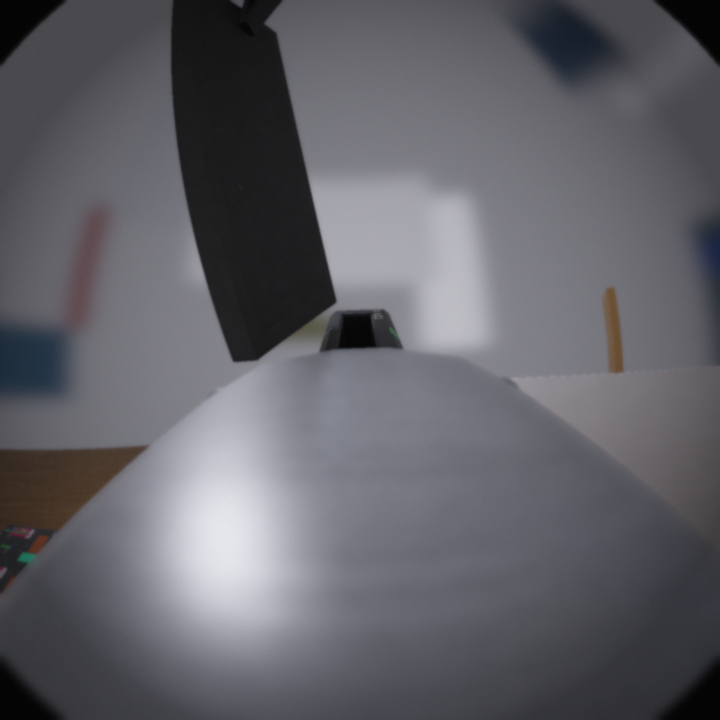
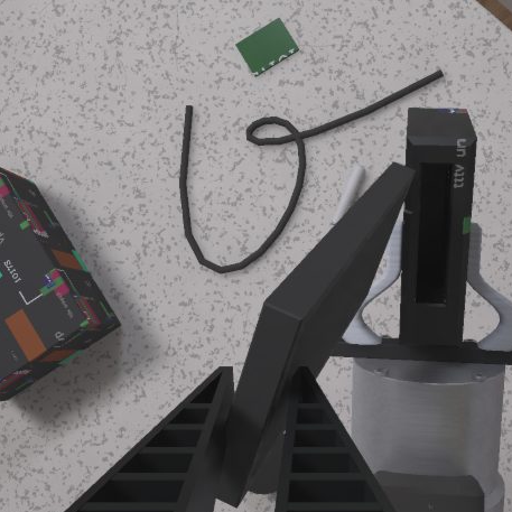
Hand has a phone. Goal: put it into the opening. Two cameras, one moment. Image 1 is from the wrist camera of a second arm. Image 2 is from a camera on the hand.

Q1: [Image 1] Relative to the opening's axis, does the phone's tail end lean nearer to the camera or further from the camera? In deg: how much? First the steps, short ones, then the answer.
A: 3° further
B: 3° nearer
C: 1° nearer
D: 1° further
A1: If it were straight, the phone would be seen about 74° from end-on
It's seen about 77° from end-on
Its tail end leans 77 - 74 = 3° further from the camera, so its tip points nearer to the camera
Answer: A

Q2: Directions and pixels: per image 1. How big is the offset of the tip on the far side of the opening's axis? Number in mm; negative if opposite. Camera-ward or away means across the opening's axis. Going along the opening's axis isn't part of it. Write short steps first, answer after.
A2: Image 1: tip at [295, 326], opening at [357, 336]
Image 2: tip at [380, 230], opening at [433, 237]
Let g be the gap along the axis, d the offset away from image 1's camera, and s the offset to the right in image 1
s ≈ -17.2 mm
In image 1 it looks 3.7 mm out along the axis: 0.95 g + 0.32 d + 0.04 s = 3.7
In image 2 it looks -3.5 mm out along the axis: 0.33 g - 0.94 d - 0.02 s = -3.5
Solving: g = 2.9 mm, d = 5.1 mm
Answer: 5.1

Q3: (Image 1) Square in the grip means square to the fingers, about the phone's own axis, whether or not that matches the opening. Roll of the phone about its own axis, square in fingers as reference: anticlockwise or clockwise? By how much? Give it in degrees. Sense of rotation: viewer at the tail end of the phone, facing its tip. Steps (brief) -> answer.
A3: Across its tip, its midline runs from [284, 328] to [306, 325]
Square in the fingers, that would run from [282, 329] to [307, 323]
So it's rolled about 19° clockwise
Answer: 19° clockwise

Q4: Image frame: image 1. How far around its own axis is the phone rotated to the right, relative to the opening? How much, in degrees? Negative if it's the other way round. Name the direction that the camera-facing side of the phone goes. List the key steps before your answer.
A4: Across its tip, its midline runs from [284, 328] to [306, 325]
Matched to the opening, that would run from [282, 329] to [307, 323]
So it's rolled about 18° to the left
Answer: -18

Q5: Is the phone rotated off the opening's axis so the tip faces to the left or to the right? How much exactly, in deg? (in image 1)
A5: 10° right
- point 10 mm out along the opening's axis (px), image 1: [355, 301]
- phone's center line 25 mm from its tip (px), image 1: [272, 242]
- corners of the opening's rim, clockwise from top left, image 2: [421, 164], [452, 165], [444, 304], [415, 303]
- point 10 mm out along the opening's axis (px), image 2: [434, 247]
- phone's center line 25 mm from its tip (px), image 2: [362, 255]
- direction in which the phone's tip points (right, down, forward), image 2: [0.27, -0.36, 0.89]
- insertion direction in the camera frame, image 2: [0.10, -0.38, 0.92]
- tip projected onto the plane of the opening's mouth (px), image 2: [380, 227]
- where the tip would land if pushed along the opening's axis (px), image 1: [296, 335]
